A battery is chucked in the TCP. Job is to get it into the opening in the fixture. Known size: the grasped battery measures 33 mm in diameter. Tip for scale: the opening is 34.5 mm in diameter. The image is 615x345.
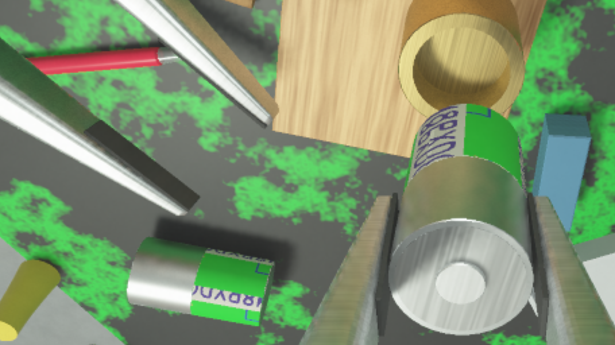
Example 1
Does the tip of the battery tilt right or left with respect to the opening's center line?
right
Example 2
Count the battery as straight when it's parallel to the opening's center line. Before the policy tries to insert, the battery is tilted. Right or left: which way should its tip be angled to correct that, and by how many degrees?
Left, 2 degrees
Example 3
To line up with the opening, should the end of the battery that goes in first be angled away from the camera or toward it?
toward
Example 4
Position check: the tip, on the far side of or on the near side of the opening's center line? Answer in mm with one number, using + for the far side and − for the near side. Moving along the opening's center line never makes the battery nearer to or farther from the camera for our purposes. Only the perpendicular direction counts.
2
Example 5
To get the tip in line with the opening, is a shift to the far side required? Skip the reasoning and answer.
no
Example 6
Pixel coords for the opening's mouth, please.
[461, 73]
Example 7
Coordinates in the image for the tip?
[467, 154]
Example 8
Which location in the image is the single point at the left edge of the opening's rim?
[412, 73]
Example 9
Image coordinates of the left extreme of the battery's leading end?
[412, 153]
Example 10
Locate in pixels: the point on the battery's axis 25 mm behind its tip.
[464, 197]
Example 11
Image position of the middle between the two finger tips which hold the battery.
[462, 209]
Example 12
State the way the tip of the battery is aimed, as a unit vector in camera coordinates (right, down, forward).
[0.03, -0.53, 0.85]
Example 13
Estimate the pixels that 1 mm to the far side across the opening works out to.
2.6
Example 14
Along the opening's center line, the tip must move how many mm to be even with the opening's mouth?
46 mm
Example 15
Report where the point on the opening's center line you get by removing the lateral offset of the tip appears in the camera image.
[460, 147]
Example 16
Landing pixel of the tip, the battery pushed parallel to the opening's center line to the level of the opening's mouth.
[466, 79]
